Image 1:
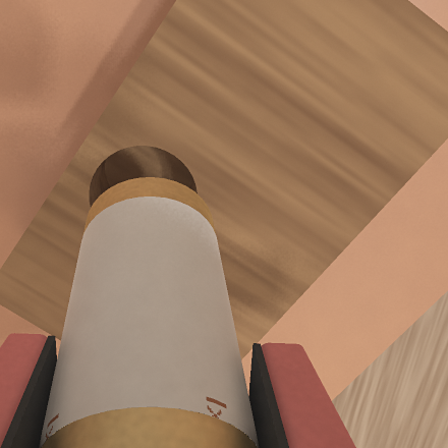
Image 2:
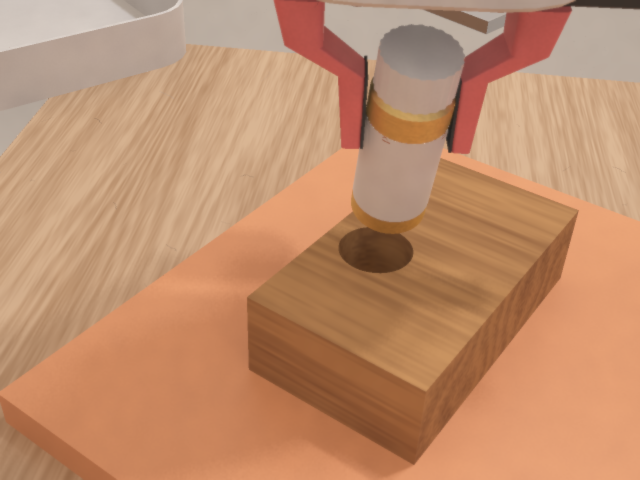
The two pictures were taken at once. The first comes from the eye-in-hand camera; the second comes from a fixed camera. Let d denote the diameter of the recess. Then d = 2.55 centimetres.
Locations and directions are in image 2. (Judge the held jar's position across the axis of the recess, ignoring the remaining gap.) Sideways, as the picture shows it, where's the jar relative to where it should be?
Too far right

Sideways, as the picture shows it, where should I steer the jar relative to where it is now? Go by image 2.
Further left

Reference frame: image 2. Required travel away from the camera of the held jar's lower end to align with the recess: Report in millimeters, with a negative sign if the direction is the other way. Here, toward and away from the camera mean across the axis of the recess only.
-1.3

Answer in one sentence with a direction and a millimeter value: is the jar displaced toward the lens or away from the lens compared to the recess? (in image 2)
It is displaced 1.3 mm away from the lens.

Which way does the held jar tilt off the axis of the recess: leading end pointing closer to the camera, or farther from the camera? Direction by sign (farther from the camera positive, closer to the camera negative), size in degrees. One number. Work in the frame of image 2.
14

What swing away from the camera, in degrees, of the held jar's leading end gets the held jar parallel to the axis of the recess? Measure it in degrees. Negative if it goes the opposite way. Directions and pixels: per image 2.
-14

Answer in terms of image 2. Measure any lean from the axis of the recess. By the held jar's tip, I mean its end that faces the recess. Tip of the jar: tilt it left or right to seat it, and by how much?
Right by 4°

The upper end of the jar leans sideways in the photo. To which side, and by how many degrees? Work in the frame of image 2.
Right, 4°
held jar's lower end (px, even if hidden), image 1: (149, 224)
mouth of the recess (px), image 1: (142, 198)
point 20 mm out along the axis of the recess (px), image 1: (135, 237)
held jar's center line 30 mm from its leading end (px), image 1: (149, 366)
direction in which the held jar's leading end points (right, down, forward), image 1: [0.00, -0.51, 0.86]
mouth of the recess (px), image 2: (375, 249)
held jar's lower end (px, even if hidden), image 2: (387, 208)
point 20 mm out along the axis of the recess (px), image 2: (380, 200)
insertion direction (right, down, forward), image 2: [-0.03, 0.79, 0.61]
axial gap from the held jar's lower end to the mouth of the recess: 16.3 mm
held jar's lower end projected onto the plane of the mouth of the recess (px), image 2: (383, 247)
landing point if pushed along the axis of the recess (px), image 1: (153, 194)

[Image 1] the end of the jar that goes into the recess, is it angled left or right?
left
